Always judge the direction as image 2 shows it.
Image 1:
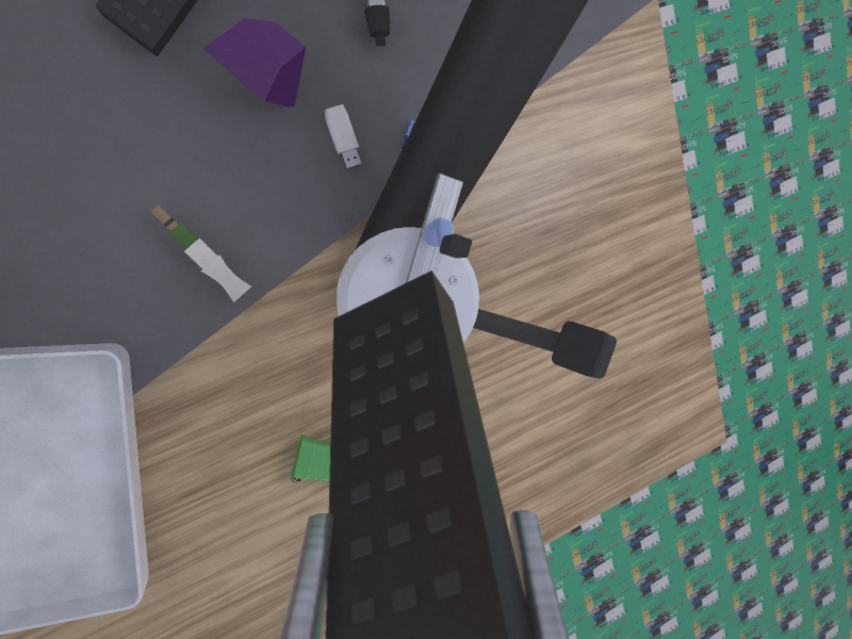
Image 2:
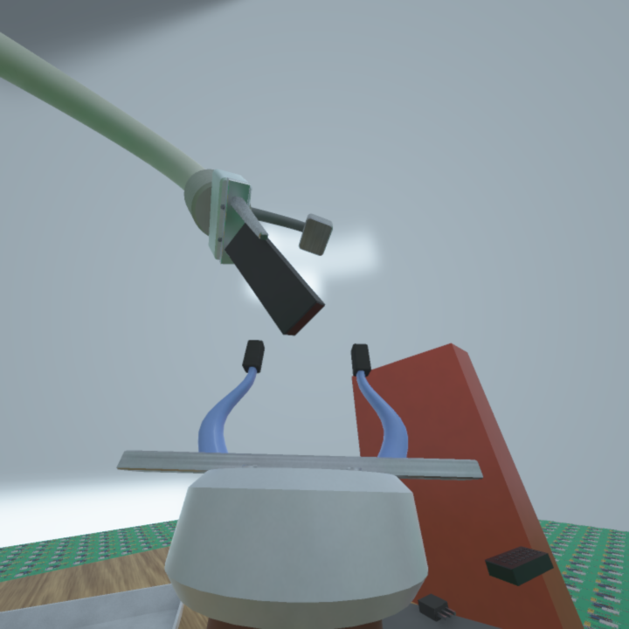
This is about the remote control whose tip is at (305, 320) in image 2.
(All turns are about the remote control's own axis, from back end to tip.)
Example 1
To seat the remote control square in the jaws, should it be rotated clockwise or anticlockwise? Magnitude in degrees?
28° anticlockwise
